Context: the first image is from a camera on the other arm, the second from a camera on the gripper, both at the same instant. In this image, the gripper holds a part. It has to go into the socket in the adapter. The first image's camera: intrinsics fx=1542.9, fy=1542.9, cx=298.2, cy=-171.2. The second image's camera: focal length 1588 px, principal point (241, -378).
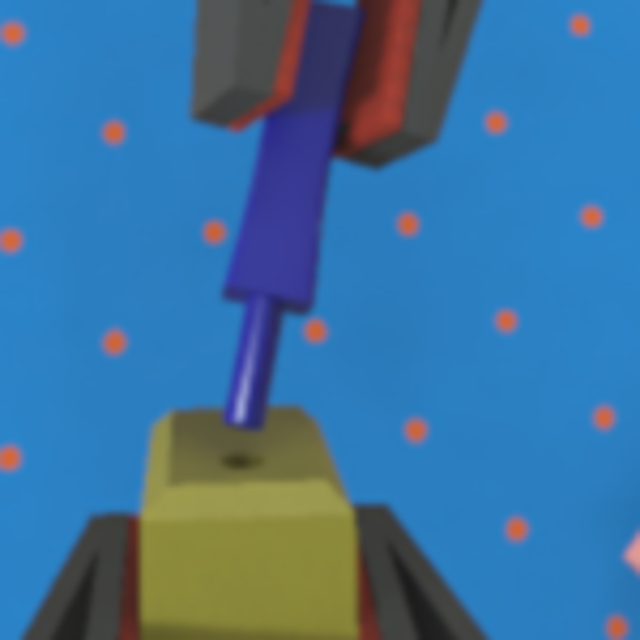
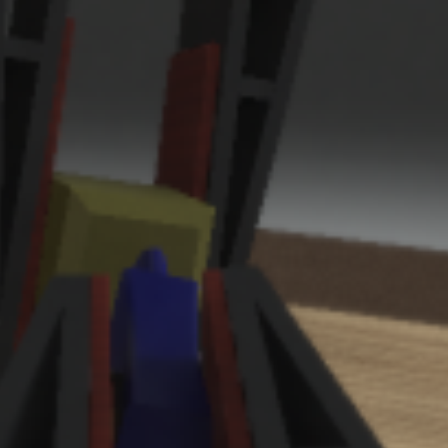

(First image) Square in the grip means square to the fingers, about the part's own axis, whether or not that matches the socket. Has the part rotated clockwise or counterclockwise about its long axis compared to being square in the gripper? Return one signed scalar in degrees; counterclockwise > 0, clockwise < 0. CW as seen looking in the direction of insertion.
-14

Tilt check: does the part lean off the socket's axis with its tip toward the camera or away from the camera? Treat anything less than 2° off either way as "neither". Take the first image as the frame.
toward

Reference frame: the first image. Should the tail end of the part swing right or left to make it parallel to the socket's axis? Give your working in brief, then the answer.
Tip at (243, 426)
30 mm back along its center line: (317, 31)
If it were straight, that would be at (238, 3)
The difference has a component of 80.8 px right
At about 12.96 px/mm, that's 80.8 / 12.96 = 6.2 mm
Its tail end leans asin(6.2 / 30) = 12° that way, so its tip points left
Final answer: left

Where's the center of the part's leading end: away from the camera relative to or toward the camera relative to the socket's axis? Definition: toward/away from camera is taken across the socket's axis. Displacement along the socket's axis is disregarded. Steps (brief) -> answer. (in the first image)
The first image: tip at (243, 426), socket at (242, 461)
The second image: tip at (149, 271), socket at (134, 296)
Let g be the gap along the axis, d the offset away from the first image's camera, and s the offset to the right in the first image
s ≈ 0.1 mm
In the first image it looks 2.3 mm out along the axis: 0.98 g + 0.21 d = 2.3
In the second image it looks -2.4 mm across the axis (down is positive): 0.92 d + 0.38 s = -2.4
Solving: g = 2.9 mm, d = -2.6 mm
Final answer: toward

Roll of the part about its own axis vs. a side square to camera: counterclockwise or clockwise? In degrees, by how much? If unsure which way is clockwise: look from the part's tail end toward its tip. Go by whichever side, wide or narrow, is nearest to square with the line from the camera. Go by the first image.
Hard to tell from this view: somewhere between 10° clockwise and 20° counterclockwise. A closer look or another angle would help.

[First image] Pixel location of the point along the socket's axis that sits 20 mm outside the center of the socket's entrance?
(239, 178)

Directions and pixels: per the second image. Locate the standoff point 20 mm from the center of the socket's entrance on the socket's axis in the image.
(206, 346)

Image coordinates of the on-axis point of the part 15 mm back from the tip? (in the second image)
(154, 350)

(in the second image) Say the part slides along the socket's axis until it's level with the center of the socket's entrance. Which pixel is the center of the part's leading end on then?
(139, 265)

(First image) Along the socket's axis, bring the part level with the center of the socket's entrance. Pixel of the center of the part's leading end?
(243, 469)
